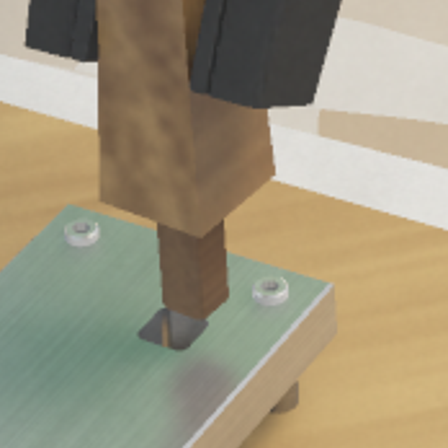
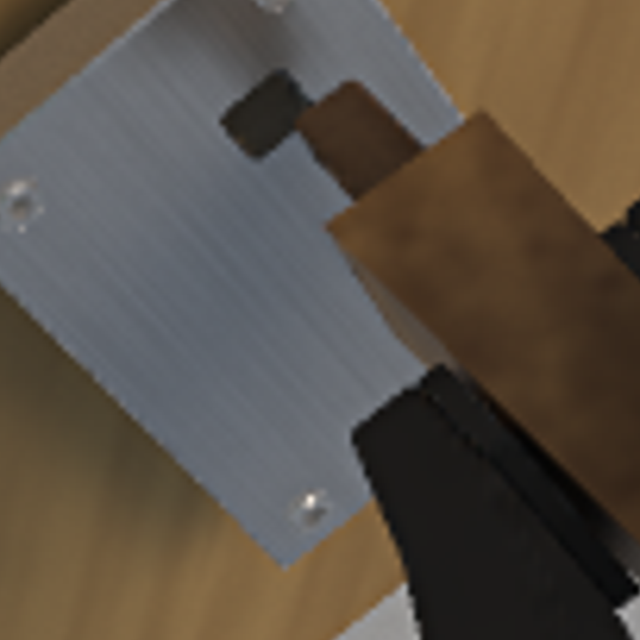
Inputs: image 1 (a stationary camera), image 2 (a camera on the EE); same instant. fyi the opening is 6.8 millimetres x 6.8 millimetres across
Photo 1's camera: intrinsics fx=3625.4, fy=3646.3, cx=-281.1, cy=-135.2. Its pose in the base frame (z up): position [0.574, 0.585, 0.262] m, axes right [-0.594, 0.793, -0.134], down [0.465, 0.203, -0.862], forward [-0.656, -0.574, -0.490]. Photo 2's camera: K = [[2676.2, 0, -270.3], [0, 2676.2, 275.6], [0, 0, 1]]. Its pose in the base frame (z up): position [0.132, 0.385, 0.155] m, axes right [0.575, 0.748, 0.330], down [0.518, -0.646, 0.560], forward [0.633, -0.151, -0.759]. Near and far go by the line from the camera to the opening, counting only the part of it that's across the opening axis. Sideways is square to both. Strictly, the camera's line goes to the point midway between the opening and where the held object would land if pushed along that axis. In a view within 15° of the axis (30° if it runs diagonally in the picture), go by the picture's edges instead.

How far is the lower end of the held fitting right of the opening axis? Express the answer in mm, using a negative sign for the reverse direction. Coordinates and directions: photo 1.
+2.9
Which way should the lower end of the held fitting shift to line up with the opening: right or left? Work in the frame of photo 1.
left
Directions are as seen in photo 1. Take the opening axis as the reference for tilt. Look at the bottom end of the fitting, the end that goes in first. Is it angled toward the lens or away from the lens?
toward
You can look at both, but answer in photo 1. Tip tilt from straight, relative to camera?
2° toward the camera.
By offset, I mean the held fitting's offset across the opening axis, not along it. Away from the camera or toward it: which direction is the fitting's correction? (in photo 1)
Away from the camera.
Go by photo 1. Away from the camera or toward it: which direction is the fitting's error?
Toward the camera.
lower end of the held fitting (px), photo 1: (196, 302)
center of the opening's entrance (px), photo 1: (173, 328)
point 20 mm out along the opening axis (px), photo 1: (160, 189)
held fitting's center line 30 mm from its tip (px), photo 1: (180, 82)
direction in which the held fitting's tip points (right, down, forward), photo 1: [0.12, 0.88, 0.47]
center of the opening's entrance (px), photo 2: (268, 115)
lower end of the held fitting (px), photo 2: (336, 120)
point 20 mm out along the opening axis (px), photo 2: (397, 253)
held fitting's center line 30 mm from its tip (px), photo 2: (543, 336)
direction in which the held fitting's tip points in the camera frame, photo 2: [-0.31, -0.55, 0.78]
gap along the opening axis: 5.2 mm
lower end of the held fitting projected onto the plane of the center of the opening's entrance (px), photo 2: (303, 87)
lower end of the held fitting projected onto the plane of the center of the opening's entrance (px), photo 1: (199, 338)
